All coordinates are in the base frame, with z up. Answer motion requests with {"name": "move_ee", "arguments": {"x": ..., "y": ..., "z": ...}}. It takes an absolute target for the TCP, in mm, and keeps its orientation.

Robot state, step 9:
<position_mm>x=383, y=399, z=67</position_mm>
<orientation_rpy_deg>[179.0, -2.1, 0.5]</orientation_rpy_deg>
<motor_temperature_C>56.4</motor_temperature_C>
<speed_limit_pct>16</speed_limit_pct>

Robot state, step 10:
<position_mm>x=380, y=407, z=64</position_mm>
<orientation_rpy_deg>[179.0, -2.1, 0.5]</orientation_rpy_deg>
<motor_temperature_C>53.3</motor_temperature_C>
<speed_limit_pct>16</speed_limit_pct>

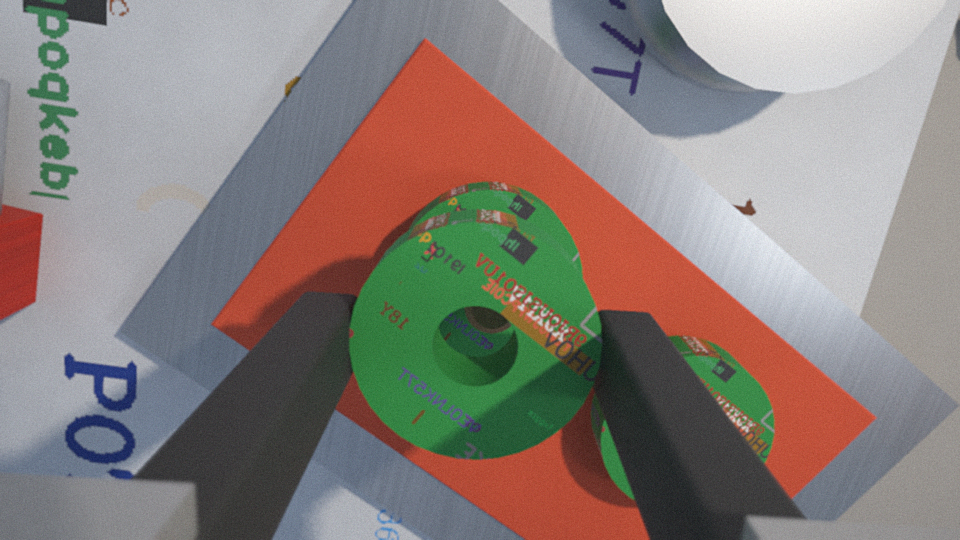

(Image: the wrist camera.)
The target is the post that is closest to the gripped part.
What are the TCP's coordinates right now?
x=380, y=407, z=64
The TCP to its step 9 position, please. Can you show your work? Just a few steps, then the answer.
Now at x=380, y=407, z=64
Move by x=3, y=-8, z=3
x: 380 + 3 = 383
y: 407 - 8 = 399
z: 64 + 3 = 67
Answer: {"name": "move_ee", "arguments": {"x": 383, "y": 399, "z": 67}}
